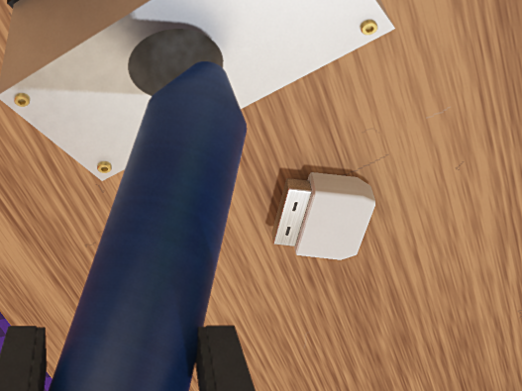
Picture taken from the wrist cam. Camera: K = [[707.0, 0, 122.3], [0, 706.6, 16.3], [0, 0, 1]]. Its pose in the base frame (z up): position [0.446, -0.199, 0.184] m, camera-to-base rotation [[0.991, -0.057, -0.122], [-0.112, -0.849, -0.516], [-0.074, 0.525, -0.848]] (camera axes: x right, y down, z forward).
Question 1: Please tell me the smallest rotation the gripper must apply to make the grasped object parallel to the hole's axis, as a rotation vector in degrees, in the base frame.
[-7, 18, 3]
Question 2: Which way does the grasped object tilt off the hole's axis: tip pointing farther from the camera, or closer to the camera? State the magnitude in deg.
6° closer
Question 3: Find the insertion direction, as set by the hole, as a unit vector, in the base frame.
[-0.07, 0.12, -0.99]
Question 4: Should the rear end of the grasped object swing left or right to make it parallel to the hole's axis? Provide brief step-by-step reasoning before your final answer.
Tip at (209, 73)
50 mm back along its center line: (164, 230)
If it were straight, that would be at (231, 220)
The difference has a component of 68.4 px left
At about 4.26 px/mm, that's 68.4 / 4.26 = 16.1 mm
Its rear end leans asin(16.1 / 50) = 19° that way, so its tip points right
Answer: Right
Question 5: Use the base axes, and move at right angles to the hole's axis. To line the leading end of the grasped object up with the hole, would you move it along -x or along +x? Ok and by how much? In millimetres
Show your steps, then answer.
Move right ≈ -9.2 mm, along [1.00, 0.04, -0.07]
Move farther from the camera ≈ -1.0 mm, along [0.03, -0.99, -0.12]
x: -9.2 × 1.0 + -1.0 × 0.03 = -9.2 mm
Answer: 9.2 mm -x
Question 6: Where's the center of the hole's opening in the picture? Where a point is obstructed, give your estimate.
(175, 65)
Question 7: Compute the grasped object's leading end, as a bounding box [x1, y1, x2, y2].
[191, 61, 227, 85]
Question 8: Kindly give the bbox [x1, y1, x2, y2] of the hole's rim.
[127, 28, 223, 100]
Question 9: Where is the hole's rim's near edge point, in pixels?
(170, 29)
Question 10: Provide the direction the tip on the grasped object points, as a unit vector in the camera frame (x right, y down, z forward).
[0.29, -0.70, 0.65]
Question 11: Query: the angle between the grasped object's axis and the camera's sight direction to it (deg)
51
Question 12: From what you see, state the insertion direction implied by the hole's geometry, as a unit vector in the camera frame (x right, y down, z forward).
[-0.01, -0.61, 0.79]
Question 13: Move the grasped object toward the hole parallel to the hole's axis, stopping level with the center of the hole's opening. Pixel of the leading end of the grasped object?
(207, 64)
